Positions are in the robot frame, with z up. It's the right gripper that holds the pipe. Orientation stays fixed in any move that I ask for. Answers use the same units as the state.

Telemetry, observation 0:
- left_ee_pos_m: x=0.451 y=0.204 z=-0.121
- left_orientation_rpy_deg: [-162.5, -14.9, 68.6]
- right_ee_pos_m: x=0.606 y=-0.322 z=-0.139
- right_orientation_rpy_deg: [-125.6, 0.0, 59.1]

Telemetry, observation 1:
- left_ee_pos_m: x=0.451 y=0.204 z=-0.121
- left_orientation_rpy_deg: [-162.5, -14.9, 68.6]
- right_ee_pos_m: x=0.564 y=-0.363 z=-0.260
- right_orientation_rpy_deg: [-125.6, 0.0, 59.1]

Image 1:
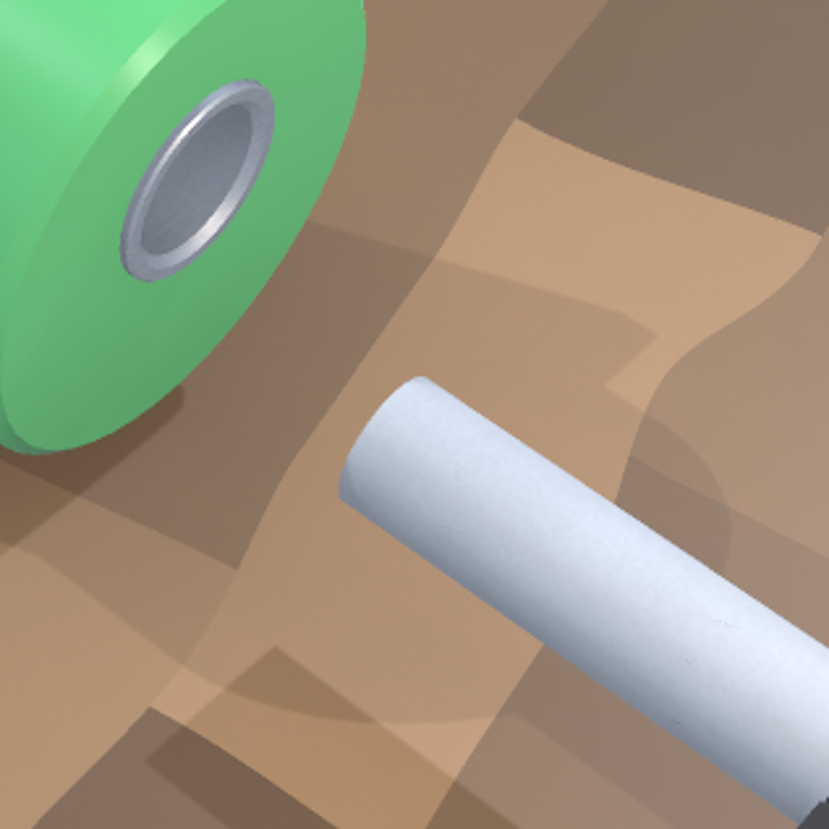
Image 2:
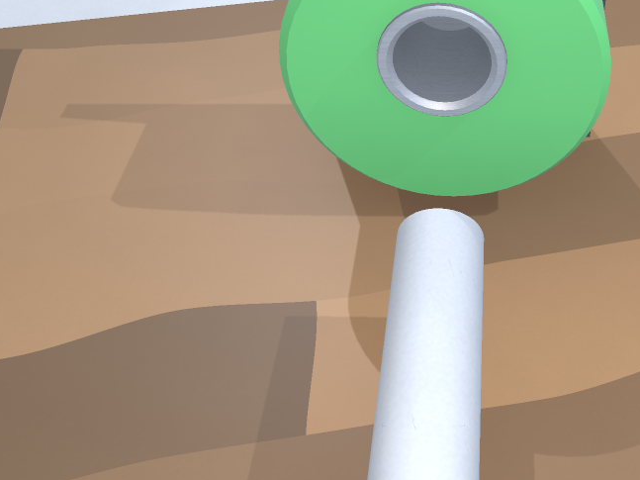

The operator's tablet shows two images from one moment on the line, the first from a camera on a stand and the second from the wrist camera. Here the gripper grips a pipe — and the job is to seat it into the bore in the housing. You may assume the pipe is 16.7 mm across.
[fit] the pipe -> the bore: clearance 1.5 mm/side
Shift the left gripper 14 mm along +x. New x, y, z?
x=0.465 y=0.204 z=-0.121

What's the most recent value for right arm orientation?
[-125.6, 0.0, 59.1]
